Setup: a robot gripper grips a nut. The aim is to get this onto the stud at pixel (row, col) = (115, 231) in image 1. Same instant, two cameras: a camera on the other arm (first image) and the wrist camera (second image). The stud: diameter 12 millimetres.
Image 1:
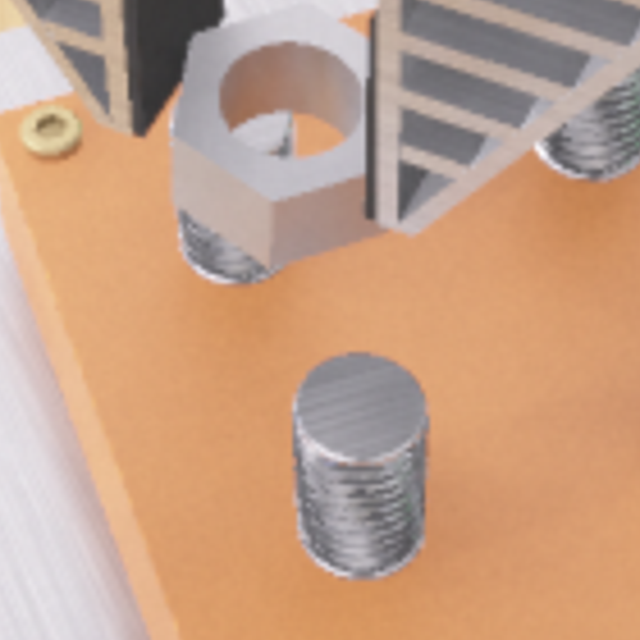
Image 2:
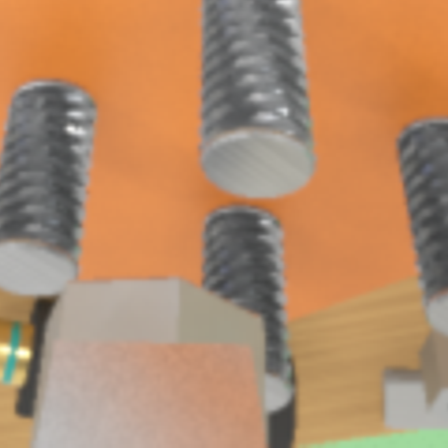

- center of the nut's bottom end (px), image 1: [287, 169]
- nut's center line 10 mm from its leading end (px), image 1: [291, 100]
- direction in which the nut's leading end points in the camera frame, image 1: [0.01, 0.68, 0.73]
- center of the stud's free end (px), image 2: [257, 168]
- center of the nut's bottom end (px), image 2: [152, 318]
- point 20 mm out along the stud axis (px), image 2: [268, 434]
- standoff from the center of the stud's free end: 8.8 mm
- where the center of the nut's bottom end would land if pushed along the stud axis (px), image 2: [157, 218]
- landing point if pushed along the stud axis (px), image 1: [289, 229]
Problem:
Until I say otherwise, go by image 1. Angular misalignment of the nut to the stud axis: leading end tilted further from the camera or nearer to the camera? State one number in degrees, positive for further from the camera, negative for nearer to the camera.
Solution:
+3
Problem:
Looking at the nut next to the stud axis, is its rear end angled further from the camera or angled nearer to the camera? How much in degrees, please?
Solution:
3° nearer
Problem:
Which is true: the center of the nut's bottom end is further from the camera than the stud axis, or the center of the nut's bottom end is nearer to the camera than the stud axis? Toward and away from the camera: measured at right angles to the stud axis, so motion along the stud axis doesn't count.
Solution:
nearer
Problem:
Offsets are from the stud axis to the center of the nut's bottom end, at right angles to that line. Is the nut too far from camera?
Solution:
No
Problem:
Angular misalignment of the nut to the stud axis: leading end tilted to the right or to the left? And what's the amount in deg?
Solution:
3° left
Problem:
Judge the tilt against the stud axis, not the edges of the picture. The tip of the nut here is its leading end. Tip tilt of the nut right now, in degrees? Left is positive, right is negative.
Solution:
+3°
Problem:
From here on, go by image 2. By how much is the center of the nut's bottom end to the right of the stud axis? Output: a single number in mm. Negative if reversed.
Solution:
-10.3
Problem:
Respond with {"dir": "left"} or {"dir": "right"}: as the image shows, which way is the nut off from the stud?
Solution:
{"dir": "left"}
